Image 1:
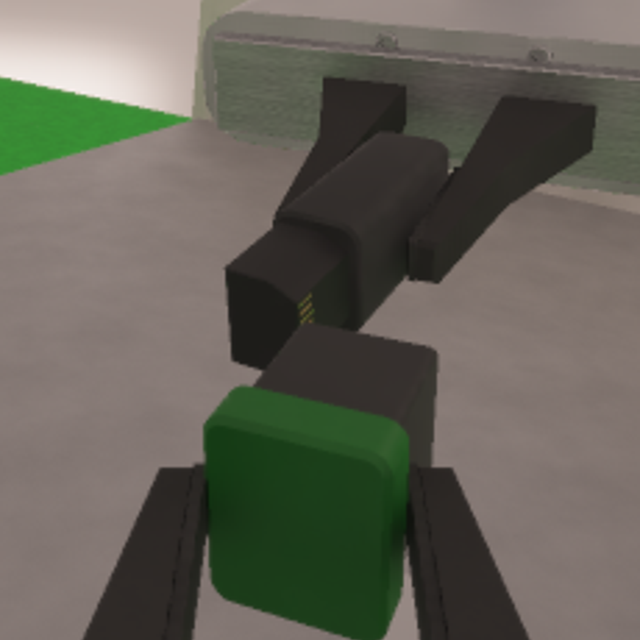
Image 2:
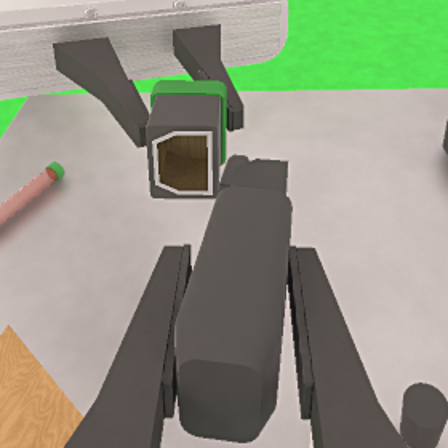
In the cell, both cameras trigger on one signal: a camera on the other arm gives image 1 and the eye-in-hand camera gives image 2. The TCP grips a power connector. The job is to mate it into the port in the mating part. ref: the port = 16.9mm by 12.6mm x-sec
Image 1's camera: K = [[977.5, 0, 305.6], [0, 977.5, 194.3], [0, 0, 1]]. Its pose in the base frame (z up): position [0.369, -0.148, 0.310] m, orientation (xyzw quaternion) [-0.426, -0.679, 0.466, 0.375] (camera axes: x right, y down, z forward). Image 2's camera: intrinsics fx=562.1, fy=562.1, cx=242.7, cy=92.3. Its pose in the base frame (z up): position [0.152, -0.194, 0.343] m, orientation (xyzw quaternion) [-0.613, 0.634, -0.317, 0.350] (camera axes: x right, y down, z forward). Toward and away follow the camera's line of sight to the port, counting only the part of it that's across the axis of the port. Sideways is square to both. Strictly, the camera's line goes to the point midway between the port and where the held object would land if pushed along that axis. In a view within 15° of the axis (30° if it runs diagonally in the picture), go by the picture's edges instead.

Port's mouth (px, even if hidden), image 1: (365, 410)
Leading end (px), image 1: (262, 326)
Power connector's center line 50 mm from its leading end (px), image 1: (405, 188)
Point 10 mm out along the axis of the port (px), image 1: (388, 369)
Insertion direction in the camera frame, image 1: [-0.37, 0.35, -0.86]
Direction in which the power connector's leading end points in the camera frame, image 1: [-0.49, 0.40, -0.78]
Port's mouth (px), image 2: (183, 163)
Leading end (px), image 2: (261, 189)
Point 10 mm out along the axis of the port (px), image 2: (178, 186)
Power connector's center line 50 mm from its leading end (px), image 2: (227, 362)
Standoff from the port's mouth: 12.3 mm
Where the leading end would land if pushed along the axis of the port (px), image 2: (260, 160)
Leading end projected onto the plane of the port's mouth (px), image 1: (224, 370)
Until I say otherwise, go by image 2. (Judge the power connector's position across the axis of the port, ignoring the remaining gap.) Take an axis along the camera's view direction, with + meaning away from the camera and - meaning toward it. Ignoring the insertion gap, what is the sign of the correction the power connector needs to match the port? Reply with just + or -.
+
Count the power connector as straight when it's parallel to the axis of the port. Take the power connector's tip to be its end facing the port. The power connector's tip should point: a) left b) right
a
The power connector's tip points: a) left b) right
b
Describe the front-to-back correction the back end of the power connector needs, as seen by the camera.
Leaning away from the camera
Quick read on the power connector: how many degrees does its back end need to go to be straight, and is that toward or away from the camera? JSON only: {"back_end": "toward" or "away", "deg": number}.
{"back_end": "away", "deg": 4}
